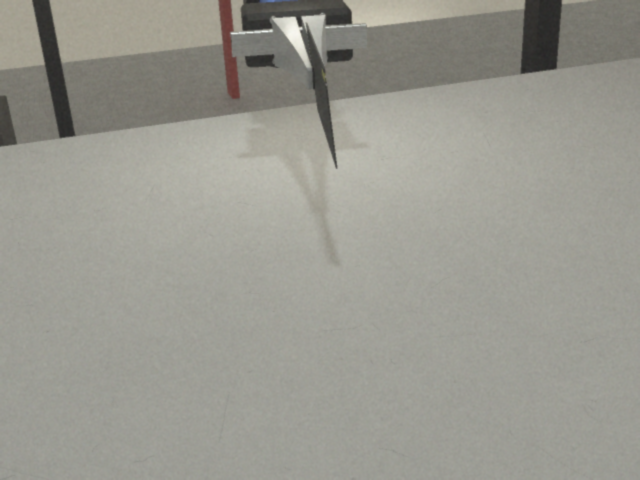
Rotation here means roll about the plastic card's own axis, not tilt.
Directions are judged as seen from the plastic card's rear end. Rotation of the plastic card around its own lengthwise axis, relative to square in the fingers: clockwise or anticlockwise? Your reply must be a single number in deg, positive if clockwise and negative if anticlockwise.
5
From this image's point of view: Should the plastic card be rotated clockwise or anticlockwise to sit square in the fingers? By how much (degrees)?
clockwise, 5 degrees
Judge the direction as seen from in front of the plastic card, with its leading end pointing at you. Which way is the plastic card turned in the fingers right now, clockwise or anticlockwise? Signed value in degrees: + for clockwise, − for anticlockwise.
-5
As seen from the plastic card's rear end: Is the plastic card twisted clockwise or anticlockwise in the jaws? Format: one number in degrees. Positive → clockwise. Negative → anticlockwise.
5
